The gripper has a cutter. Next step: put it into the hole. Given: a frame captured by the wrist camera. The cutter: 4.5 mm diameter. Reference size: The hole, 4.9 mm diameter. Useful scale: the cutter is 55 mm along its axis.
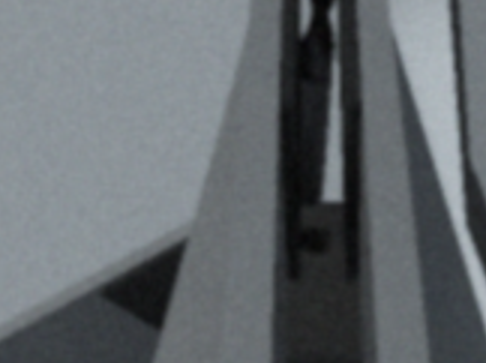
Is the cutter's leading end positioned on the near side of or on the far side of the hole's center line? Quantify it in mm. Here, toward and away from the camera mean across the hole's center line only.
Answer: 2.8 mm to the far side
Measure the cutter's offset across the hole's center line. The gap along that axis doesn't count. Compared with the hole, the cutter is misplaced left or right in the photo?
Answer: Left
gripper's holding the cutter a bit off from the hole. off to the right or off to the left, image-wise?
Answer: to the left
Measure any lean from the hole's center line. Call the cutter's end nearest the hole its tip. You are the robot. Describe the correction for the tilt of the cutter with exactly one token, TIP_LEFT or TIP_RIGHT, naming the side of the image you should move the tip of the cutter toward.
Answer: TIP_RIGHT
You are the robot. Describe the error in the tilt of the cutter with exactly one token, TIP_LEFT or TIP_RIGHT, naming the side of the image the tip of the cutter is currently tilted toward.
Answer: TIP_LEFT
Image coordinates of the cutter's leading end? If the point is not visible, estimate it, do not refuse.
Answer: (307, 195)
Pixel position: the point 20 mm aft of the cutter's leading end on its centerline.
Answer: (313, 94)
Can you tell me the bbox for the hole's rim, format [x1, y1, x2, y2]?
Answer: [297, 225, 332, 254]
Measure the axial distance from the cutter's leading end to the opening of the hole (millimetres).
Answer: 6.1
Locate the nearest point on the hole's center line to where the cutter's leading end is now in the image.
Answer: (314, 211)
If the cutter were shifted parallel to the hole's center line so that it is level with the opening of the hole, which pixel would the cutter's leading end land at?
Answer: (308, 223)
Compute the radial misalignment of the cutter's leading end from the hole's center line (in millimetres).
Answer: 3.0
